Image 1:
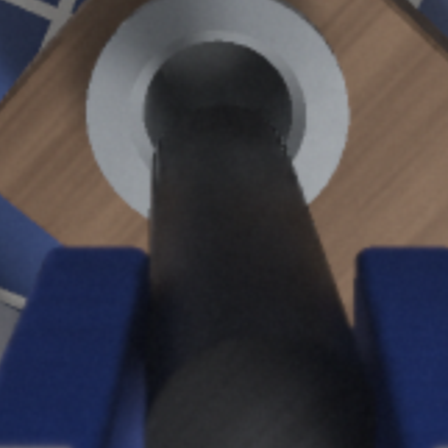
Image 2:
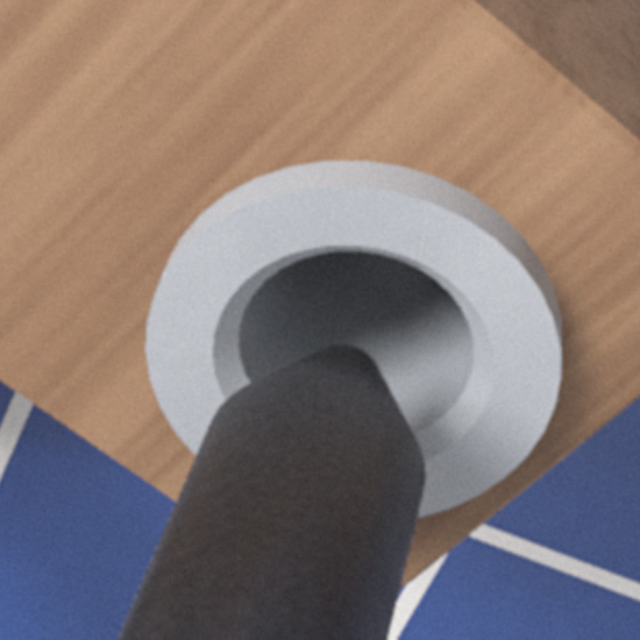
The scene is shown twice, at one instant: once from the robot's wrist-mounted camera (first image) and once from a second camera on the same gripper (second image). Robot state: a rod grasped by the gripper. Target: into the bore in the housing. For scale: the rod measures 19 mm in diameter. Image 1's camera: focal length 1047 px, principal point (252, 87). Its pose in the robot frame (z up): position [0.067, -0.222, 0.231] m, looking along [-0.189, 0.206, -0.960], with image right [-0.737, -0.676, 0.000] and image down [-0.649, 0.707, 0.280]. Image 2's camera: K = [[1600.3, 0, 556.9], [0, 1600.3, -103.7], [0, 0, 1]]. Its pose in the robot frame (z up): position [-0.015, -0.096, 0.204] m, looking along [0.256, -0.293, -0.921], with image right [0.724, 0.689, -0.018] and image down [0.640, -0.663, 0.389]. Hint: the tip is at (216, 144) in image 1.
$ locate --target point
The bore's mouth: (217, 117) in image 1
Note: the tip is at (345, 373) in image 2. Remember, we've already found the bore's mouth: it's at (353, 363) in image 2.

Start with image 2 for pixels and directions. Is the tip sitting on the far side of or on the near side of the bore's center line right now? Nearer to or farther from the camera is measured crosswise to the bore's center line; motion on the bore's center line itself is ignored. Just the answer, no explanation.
Near side

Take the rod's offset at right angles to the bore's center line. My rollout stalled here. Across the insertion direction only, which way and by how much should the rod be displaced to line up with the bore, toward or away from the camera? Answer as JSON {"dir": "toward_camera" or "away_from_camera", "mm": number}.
{"dir": "away_from_camera", "mm": 2.6}

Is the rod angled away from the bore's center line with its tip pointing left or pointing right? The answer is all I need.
Right

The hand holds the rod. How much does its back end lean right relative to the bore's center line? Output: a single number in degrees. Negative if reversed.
-4.6

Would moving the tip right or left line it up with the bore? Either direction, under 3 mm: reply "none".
none

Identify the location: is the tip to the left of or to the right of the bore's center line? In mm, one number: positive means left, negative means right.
0.5

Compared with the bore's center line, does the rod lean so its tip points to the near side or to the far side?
Near side
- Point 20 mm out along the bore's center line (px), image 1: (212, 164)
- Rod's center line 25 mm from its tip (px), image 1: (227, 210)
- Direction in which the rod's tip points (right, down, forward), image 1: [-0.08, -0.27, 0.96]
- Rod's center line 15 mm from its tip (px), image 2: (304, 494)
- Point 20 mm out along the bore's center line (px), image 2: (320, 521)
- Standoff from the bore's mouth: 4.7 mm
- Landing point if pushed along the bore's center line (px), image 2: (352, 340)
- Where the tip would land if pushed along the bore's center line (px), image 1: (217, 134)

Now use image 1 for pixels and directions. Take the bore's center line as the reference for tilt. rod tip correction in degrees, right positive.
4.7
